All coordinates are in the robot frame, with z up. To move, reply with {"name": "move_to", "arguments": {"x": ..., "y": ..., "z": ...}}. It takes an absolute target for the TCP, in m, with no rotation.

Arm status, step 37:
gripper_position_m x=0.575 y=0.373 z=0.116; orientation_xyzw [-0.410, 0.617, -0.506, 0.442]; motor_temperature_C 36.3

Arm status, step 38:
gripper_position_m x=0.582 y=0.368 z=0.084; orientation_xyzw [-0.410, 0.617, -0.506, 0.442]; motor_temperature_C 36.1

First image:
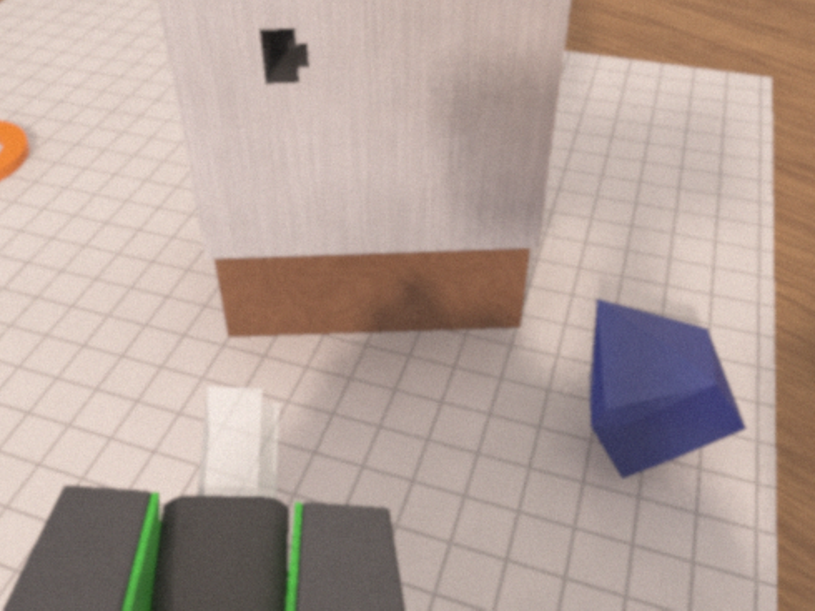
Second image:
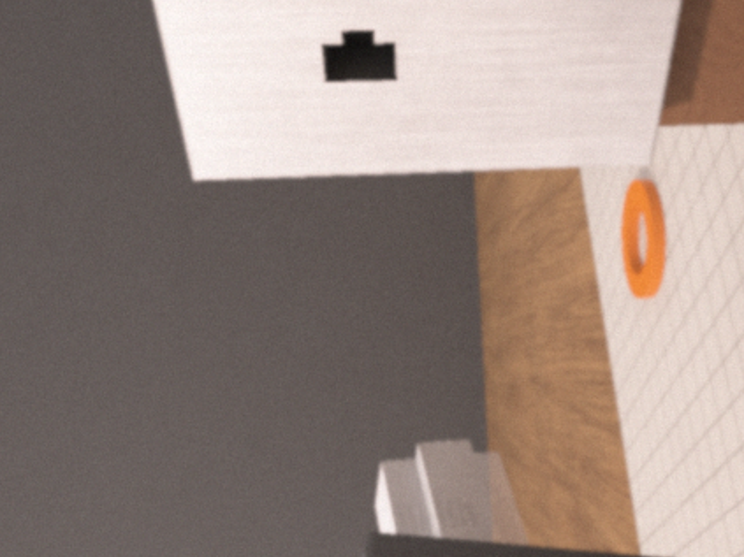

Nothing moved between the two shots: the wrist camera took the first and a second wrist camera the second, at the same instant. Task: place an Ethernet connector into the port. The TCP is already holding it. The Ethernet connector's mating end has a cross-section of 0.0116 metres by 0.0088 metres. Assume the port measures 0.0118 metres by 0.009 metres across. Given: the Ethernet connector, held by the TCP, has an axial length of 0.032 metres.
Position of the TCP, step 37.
x=0.575 y=0.373 z=0.116
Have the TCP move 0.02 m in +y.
{"name": "move_to", "arguments": {"x": 0.582, "y": 0.388, "z": 0.084}}
